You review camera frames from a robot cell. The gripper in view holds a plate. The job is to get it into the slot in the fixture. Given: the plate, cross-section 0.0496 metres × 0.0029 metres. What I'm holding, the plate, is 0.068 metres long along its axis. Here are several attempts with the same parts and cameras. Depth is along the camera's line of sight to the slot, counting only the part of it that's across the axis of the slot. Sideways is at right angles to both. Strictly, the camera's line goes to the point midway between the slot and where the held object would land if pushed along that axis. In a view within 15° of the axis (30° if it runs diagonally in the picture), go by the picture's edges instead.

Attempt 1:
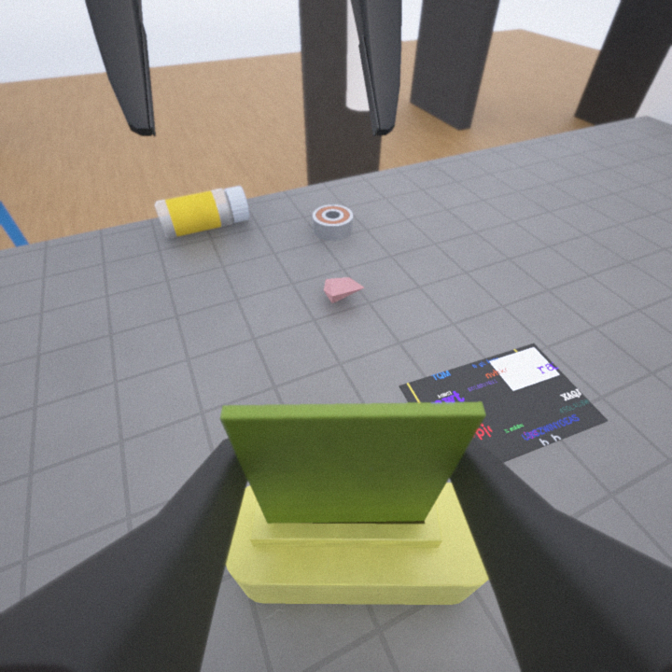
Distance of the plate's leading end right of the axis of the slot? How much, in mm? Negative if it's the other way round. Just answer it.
0.0
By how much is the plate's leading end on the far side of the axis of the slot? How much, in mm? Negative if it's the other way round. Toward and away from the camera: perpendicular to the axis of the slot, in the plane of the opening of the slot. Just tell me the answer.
0.1
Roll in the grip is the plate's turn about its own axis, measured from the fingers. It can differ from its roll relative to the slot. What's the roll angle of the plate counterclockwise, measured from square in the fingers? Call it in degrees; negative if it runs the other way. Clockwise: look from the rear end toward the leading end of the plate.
0
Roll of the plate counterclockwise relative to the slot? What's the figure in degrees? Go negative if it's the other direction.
1
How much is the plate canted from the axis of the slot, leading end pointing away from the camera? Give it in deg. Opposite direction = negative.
3

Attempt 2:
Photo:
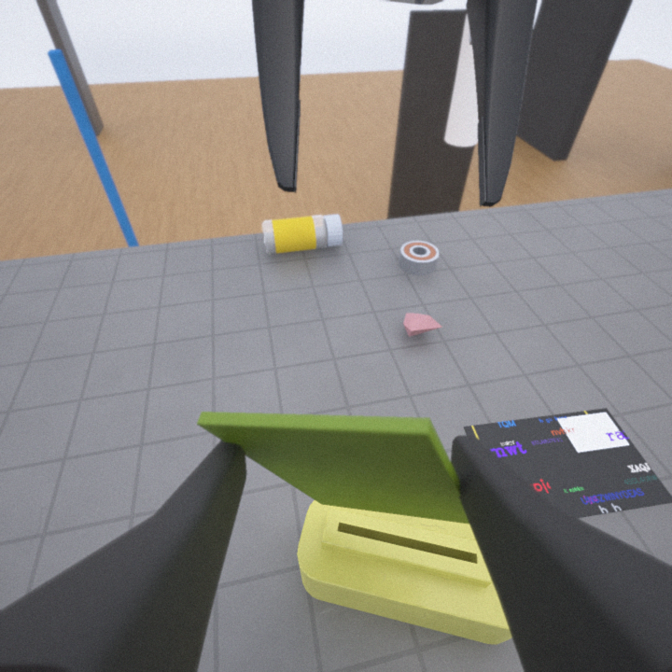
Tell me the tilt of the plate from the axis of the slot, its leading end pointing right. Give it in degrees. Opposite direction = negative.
17
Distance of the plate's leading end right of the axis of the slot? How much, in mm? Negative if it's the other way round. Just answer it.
-7.4
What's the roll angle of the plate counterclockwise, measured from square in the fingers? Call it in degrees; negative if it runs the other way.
-13
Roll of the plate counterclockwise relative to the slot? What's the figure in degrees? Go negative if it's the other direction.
-1
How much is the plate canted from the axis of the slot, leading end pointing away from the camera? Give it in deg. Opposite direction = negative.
16

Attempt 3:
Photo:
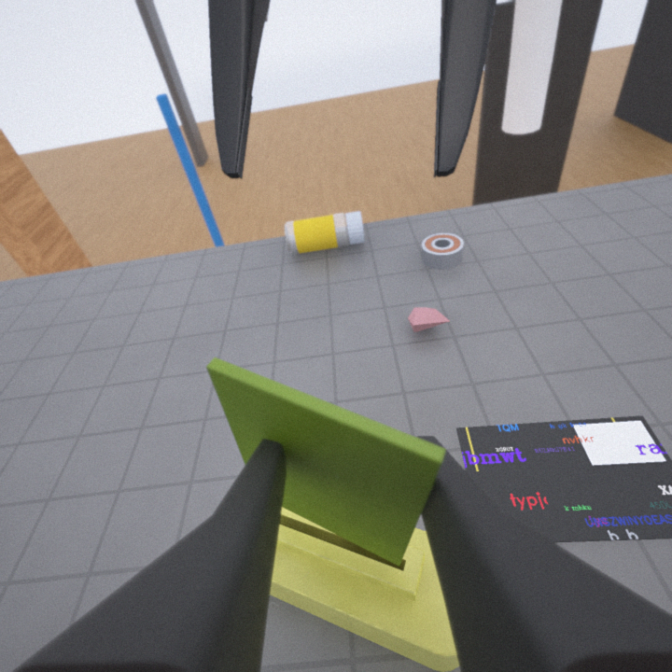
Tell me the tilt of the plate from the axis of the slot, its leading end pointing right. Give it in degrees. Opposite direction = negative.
-6
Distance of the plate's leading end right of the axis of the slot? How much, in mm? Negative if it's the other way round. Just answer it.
0.1
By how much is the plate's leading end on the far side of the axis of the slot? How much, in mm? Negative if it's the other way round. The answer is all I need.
0.1
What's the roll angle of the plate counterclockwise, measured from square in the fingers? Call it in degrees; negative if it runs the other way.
-26
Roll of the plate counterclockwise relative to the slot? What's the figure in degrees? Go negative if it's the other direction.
-4
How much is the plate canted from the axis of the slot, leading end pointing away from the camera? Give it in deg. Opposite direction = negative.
7

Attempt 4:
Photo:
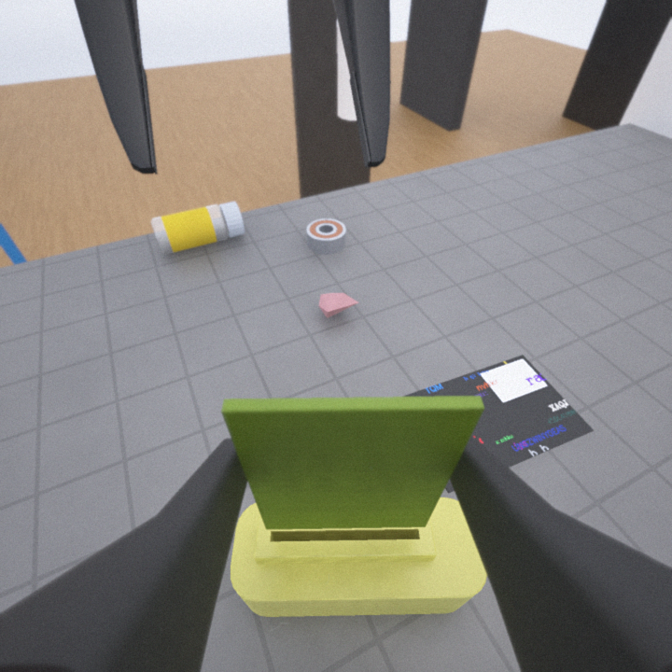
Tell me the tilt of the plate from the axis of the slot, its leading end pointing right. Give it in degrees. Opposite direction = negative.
0
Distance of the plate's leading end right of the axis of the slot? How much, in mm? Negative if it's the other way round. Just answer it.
0.0
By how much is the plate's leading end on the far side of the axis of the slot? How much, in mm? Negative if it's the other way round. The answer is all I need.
0.0
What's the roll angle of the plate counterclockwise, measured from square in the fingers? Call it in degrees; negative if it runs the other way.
0
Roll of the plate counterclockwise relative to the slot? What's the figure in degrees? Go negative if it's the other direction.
0
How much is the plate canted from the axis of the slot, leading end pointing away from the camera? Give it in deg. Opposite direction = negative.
0

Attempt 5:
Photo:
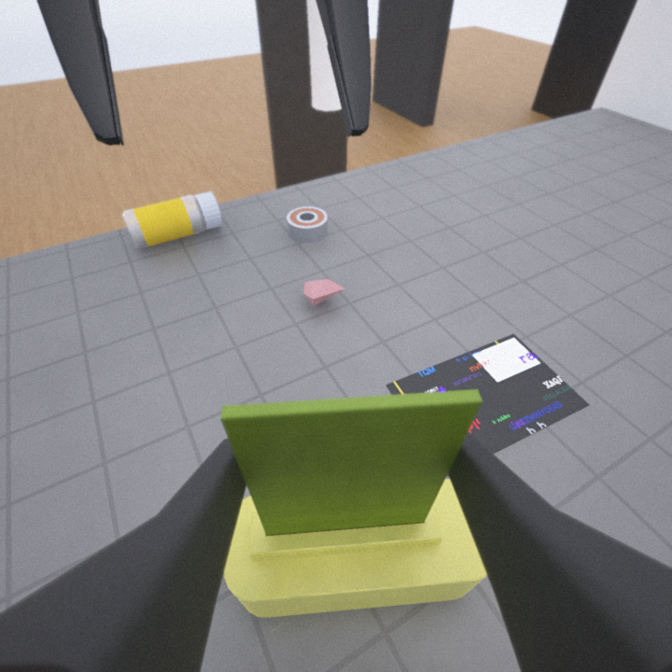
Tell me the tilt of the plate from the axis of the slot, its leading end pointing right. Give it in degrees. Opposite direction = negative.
0
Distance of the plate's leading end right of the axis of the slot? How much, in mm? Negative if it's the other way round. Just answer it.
0.0
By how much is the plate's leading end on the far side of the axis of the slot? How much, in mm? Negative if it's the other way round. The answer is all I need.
0.0
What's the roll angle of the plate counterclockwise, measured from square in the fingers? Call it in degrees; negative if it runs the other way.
4
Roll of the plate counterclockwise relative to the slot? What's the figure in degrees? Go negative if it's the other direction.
0
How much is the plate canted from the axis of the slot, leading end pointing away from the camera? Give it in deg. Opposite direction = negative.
0

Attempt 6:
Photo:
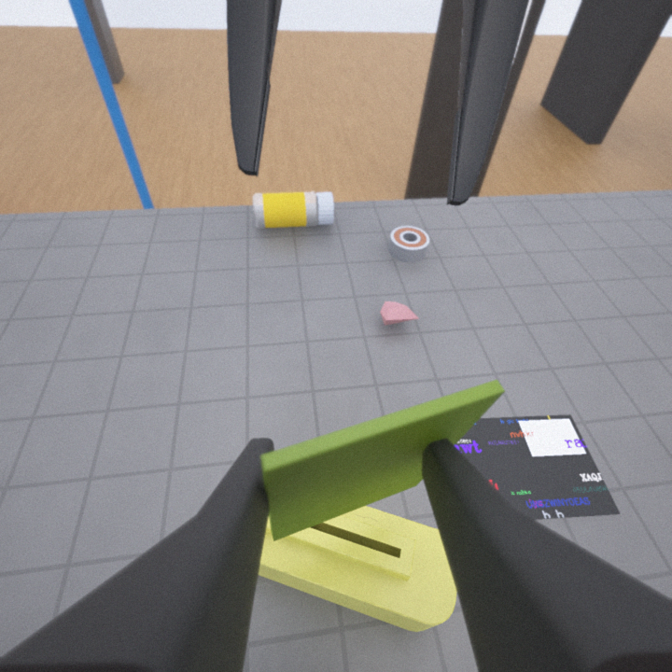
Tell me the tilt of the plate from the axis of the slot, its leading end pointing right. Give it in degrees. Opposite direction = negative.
-3
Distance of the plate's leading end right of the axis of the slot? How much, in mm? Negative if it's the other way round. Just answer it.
2.9
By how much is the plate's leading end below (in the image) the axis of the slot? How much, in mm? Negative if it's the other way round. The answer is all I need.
-0.3
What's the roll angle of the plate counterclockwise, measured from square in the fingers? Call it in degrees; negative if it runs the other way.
20
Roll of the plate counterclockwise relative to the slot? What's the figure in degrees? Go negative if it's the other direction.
38
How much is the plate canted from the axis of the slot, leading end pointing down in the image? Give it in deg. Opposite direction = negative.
-4

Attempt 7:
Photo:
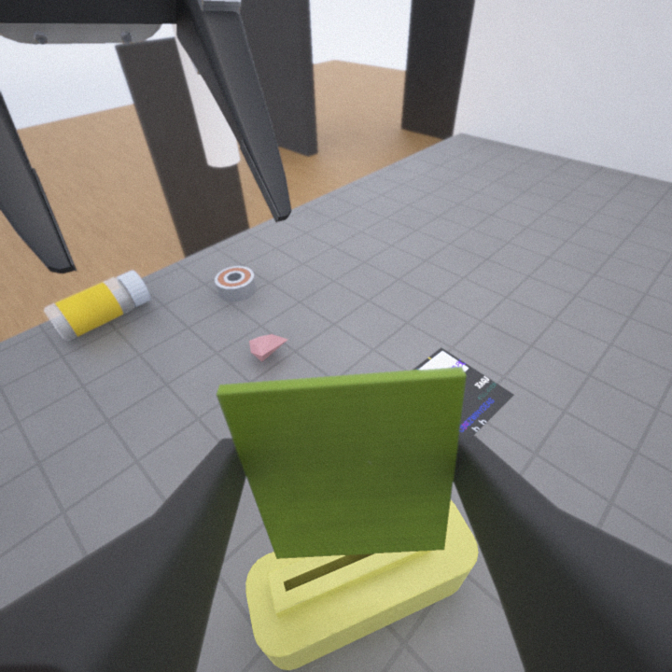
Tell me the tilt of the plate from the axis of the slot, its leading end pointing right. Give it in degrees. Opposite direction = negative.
4
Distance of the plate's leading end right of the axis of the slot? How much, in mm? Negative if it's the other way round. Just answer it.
2.4
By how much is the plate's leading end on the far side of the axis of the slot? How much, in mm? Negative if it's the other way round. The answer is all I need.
-6.1
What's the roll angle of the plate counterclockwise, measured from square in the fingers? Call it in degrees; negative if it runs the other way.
-1
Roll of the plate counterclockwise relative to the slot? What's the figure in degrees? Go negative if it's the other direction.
-20
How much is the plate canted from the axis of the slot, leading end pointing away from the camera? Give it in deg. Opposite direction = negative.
-8

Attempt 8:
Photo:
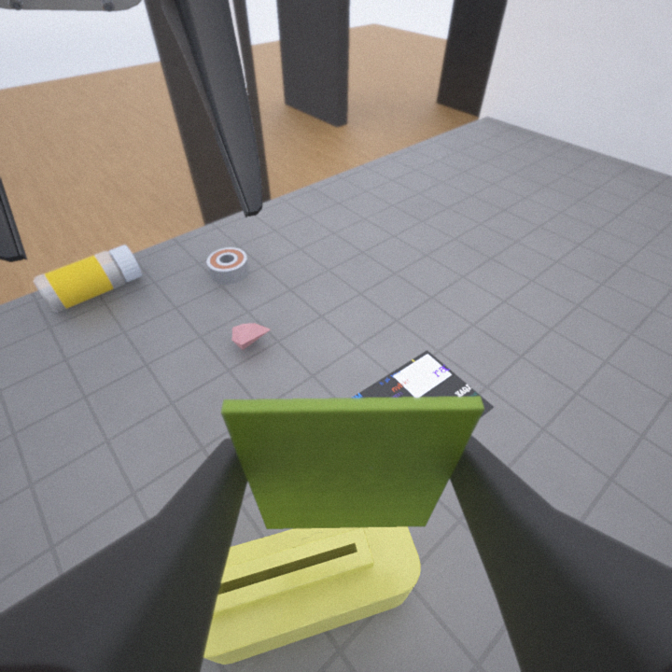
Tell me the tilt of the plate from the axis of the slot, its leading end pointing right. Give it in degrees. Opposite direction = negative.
0
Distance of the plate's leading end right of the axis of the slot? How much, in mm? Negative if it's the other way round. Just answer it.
19.6
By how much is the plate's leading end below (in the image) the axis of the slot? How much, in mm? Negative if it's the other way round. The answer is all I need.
-6.0
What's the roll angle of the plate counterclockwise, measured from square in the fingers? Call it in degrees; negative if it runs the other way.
0
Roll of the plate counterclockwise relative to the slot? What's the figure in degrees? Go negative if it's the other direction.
-15
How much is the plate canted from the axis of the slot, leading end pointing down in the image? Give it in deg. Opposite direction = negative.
0
